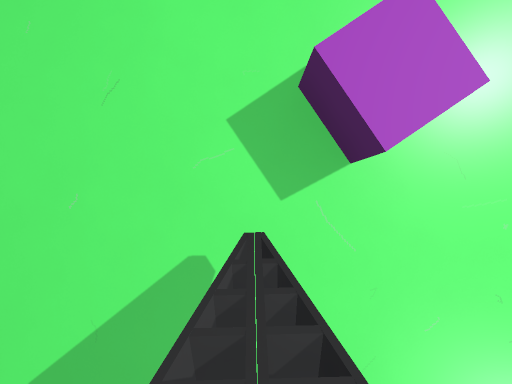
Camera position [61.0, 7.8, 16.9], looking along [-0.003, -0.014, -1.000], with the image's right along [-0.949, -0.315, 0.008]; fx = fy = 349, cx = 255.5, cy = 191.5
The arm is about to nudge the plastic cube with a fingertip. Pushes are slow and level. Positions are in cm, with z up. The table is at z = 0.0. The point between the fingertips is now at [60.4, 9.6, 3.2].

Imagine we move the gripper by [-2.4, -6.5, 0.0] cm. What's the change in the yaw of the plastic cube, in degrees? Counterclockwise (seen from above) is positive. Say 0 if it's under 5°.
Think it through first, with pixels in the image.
The push goes from [254, 244] to [362, 106].
In the image, it goes mostly up.
The center of mass is at [379, 84]. Projected to the push's height, it's at [387, 76].
The push's line passes through the center of mass.
Pushing up, through the center of mass, slides it with almost no turn.
Answer: 0

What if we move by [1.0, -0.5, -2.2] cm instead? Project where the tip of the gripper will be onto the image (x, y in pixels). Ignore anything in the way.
[236, 219]

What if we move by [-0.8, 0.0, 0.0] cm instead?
[273, 250]
